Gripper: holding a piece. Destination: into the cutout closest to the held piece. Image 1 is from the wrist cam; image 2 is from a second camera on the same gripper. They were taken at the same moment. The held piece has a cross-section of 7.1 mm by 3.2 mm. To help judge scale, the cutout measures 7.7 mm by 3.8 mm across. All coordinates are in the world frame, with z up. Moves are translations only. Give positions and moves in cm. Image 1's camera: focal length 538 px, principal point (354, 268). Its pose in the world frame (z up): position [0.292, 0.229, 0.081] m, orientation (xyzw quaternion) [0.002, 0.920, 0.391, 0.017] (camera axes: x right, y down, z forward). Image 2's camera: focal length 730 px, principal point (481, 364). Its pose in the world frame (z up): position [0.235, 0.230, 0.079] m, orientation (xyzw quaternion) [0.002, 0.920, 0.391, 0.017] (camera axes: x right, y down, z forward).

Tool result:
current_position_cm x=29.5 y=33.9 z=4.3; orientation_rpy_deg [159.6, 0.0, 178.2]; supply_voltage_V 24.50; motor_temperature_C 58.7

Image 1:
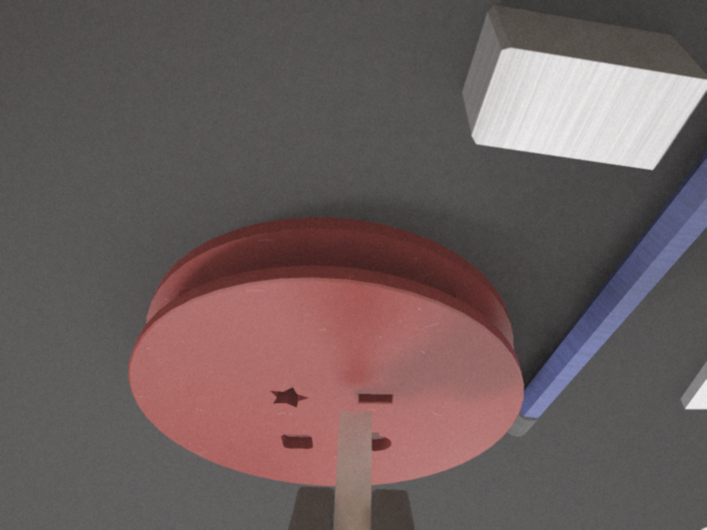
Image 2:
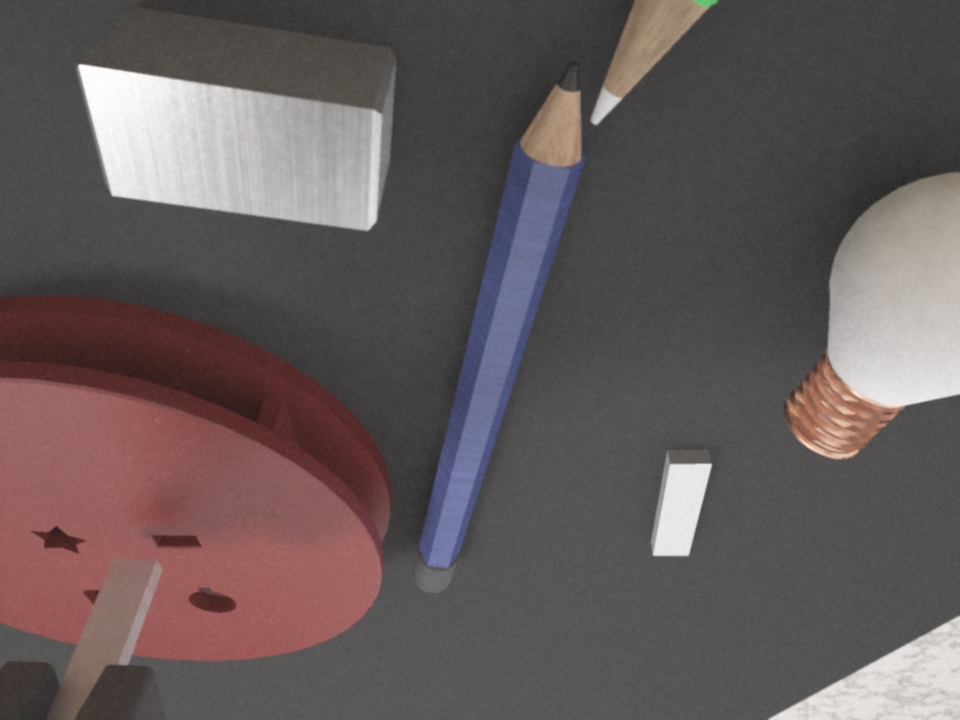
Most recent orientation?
[159.6, 0.0, 178.2]
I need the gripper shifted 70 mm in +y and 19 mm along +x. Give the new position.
x=31.4 y=40.9 z=4.3
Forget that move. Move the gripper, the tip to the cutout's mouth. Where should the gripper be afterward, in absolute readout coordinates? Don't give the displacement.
x=29.1 y=34.0 z=3.8
